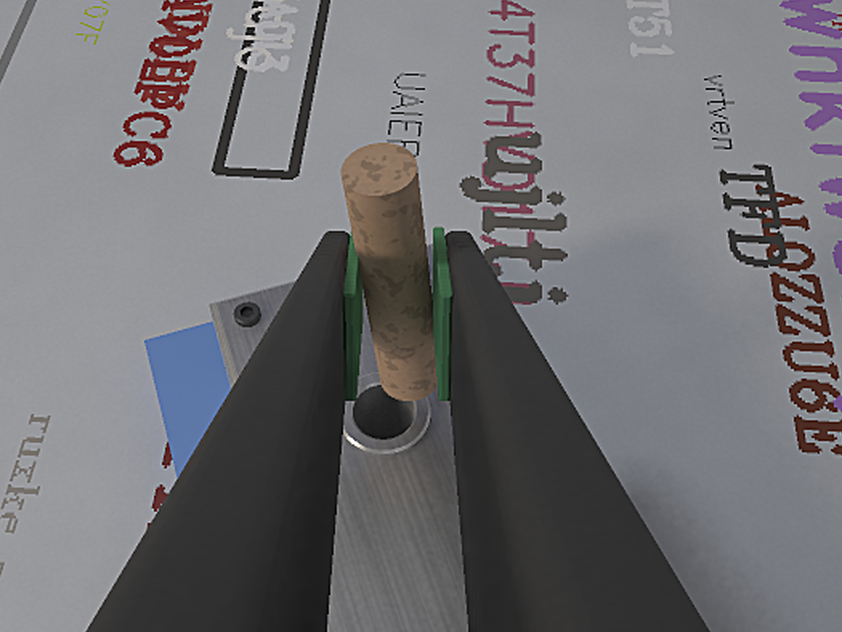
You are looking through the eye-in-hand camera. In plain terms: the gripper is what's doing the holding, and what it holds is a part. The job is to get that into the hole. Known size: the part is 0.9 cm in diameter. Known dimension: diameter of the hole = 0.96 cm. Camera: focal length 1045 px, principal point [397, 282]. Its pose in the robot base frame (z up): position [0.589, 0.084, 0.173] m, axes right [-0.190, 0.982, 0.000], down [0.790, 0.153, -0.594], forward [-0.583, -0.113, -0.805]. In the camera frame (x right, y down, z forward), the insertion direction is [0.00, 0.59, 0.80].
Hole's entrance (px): [383, 410]
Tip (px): [410, 375]
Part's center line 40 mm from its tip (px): [380, 177]
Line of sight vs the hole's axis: 29°
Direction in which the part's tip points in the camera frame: [0.10, 0.65, 0.75]
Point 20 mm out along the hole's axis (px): [382, 338]
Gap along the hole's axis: 10 mm
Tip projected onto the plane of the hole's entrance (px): [409, 408]
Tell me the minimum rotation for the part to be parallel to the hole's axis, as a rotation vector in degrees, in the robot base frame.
[-6, 3, 0]
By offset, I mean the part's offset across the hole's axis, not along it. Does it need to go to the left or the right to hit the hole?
left
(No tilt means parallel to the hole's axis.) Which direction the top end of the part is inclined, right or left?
It is inclined to the left.
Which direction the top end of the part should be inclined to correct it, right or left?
It should be inclined to the right.
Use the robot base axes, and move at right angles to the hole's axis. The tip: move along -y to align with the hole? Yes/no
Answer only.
Yes
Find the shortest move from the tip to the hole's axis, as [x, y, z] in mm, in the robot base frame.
[1.1, -3.9, 0.0]
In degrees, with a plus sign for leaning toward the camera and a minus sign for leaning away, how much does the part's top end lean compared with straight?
-4°
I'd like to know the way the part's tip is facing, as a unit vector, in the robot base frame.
[0.06, 0.11, -0.99]
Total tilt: 7°
